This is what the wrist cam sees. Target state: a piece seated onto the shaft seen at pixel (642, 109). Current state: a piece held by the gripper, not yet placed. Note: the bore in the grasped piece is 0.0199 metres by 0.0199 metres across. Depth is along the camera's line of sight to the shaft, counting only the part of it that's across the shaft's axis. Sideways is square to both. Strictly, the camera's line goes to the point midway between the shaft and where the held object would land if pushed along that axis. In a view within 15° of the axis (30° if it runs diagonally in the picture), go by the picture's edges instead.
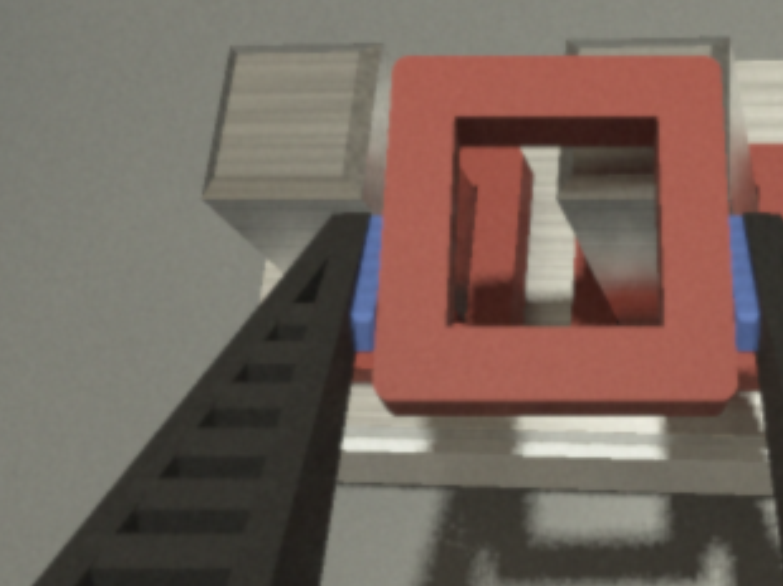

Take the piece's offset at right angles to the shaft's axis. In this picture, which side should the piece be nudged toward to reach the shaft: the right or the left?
It should be nudged toward the right.

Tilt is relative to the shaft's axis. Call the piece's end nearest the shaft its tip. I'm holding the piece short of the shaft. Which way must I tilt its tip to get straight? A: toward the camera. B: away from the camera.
A

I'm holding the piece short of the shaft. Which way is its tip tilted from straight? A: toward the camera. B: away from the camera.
B

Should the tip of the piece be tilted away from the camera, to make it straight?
No

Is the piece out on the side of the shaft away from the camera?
No

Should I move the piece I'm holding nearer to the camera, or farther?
I should move it farther.

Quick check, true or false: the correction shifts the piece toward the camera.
False

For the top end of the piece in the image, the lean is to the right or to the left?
right

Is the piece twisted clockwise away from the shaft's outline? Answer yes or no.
No

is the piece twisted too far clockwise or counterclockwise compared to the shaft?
counterclockwise
